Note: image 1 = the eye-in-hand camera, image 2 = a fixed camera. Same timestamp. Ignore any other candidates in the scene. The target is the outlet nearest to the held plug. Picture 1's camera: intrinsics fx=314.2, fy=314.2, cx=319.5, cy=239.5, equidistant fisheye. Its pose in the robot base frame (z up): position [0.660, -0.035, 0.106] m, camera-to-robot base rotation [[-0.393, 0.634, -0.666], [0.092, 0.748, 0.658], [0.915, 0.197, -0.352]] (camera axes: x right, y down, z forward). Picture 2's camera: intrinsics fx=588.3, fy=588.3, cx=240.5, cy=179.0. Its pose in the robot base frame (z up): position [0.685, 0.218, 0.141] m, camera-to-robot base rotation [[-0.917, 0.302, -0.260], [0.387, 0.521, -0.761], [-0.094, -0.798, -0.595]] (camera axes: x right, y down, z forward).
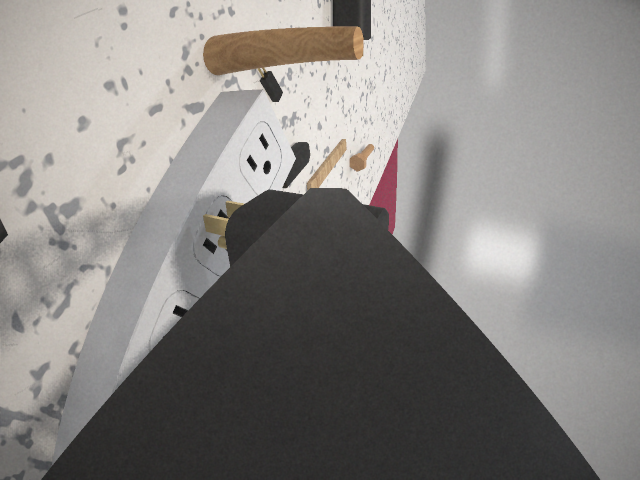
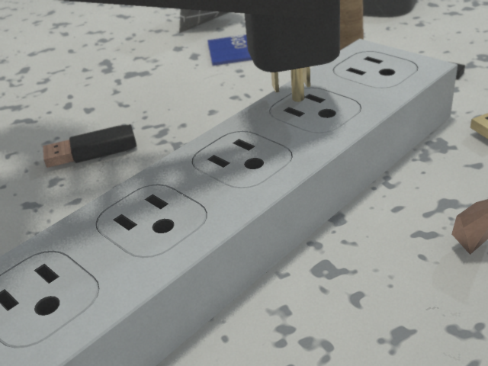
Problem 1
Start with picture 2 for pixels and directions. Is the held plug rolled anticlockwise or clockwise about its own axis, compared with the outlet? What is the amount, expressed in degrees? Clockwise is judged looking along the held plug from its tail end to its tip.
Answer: Clockwise, 36 deg
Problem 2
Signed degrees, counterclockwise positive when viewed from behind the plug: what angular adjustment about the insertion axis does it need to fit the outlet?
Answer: +36
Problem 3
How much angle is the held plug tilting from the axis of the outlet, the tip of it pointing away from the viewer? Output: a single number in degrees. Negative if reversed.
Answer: 0
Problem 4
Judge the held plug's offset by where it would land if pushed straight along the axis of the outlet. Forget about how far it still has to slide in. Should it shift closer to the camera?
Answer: Yes
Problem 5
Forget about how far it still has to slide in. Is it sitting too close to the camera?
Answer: No
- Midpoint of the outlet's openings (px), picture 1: (223, 237)
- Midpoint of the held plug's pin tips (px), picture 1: (218, 227)
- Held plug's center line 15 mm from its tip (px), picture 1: (250, 235)
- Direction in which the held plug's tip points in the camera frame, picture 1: [-0.91, -0.20, 0.35]
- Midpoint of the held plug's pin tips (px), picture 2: (294, 92)
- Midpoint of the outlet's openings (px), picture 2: (314, 108)
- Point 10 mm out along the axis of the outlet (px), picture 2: (314, 85)
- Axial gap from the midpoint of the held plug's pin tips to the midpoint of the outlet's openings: 4 mm
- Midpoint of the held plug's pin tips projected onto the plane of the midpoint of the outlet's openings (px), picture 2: (294, 101)
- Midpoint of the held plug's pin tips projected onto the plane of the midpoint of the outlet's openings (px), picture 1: (210, 225)
